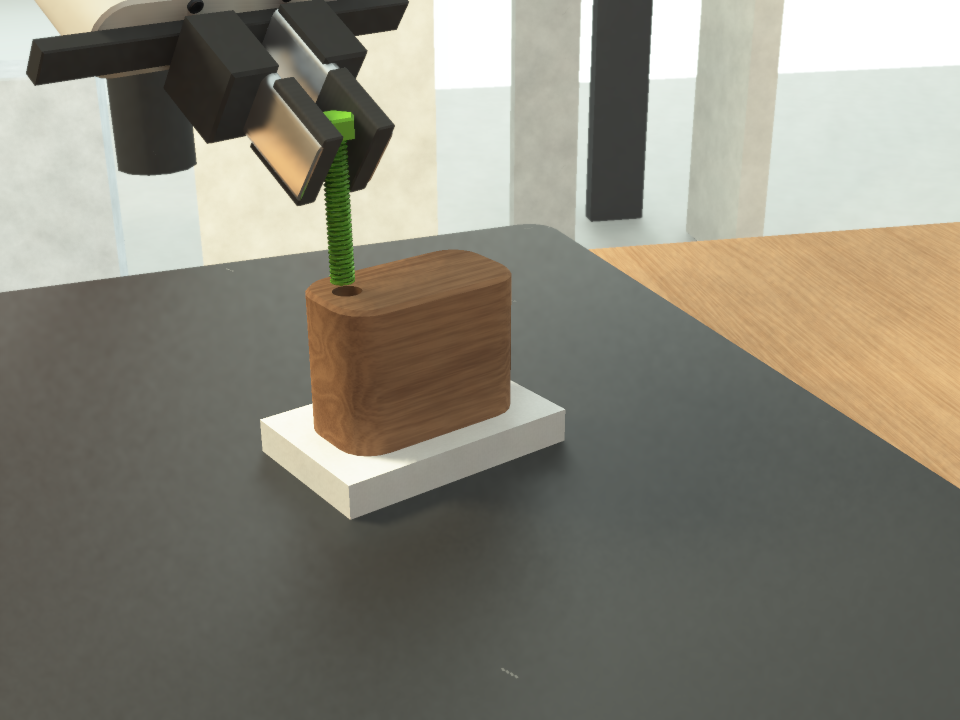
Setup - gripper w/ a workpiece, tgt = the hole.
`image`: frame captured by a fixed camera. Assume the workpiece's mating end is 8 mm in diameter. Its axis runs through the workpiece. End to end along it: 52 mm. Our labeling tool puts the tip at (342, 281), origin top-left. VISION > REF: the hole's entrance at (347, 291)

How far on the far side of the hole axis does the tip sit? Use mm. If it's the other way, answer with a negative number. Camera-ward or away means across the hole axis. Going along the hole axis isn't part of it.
-1

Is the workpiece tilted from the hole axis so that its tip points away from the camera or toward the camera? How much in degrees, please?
1 degree away

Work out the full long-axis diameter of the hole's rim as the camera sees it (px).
30

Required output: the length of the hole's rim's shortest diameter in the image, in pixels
11

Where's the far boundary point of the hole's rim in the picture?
(346, 285)

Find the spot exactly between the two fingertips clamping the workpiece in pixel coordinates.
(346, 166)

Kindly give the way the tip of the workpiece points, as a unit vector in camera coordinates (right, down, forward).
[0.01, 0.91, 0.41]

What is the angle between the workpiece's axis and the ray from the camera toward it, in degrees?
69

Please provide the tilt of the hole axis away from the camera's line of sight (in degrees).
70

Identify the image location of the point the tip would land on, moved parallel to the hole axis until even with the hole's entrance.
(343, 292)
